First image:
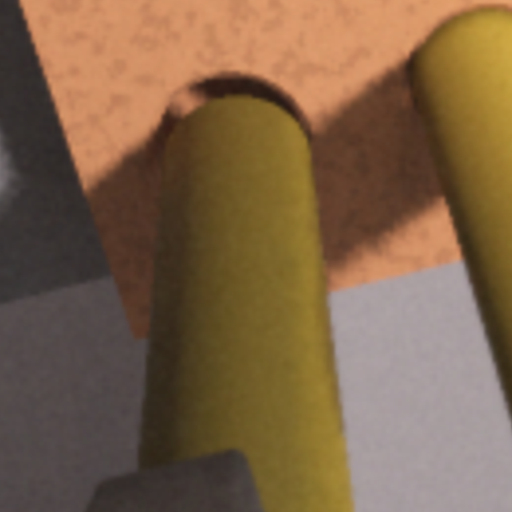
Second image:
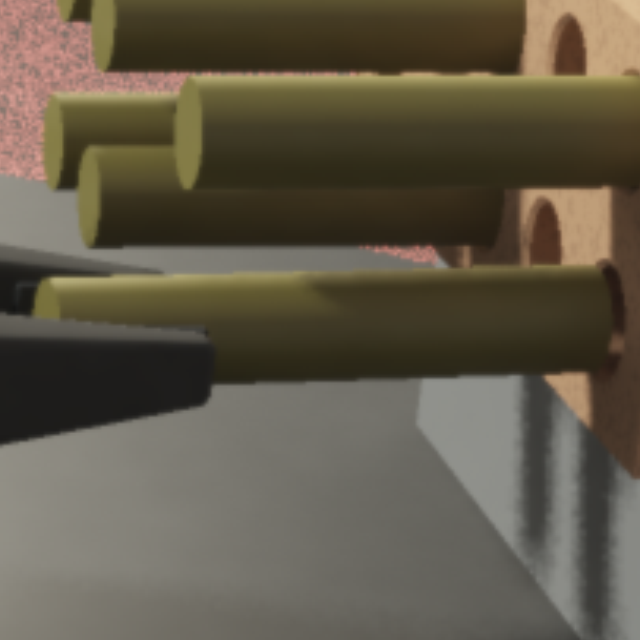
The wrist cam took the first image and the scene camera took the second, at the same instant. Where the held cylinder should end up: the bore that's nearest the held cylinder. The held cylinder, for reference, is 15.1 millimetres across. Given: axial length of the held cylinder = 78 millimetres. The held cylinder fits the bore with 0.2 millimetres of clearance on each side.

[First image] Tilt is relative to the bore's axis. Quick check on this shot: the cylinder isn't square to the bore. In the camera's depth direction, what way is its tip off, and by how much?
Toward the camera, 3°

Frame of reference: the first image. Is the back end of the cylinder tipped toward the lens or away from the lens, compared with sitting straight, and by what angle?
Away from the lens, 3°

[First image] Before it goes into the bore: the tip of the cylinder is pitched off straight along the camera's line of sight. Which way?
Toward the lens

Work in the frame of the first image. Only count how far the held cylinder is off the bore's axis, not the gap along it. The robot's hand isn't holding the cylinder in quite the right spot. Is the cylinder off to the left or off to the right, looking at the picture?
It's off to the right.
